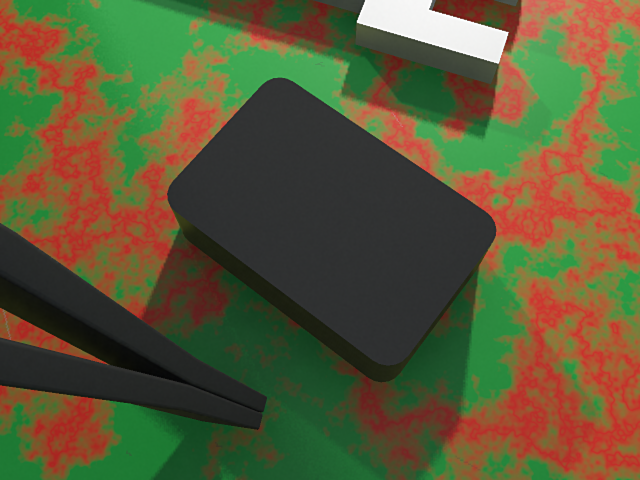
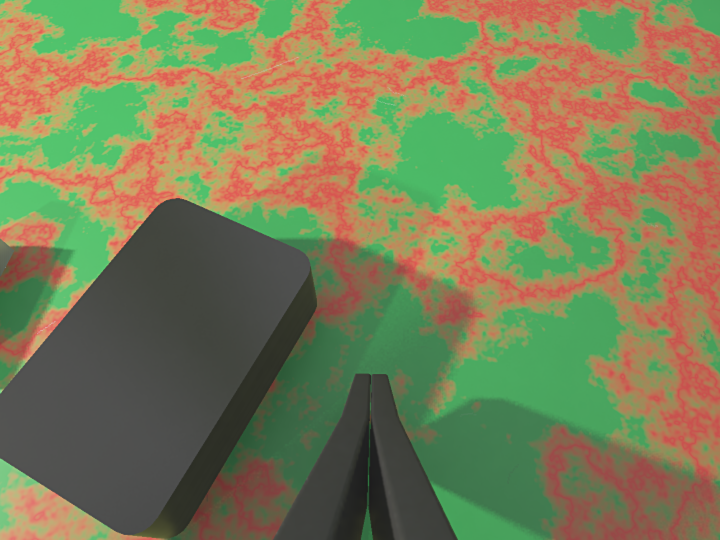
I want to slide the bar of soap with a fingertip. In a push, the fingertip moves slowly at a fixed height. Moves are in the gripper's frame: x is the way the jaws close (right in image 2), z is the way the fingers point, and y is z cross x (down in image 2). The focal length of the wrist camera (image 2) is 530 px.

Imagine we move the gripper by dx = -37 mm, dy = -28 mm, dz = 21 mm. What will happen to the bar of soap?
It slides, and turns counterclockwise by about 20° (seen from above).

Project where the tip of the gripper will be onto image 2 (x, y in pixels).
[255, 297]

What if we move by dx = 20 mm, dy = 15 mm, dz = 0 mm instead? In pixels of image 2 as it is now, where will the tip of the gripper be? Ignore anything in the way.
[437, 466]

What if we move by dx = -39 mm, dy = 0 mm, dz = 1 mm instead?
[233, 407]
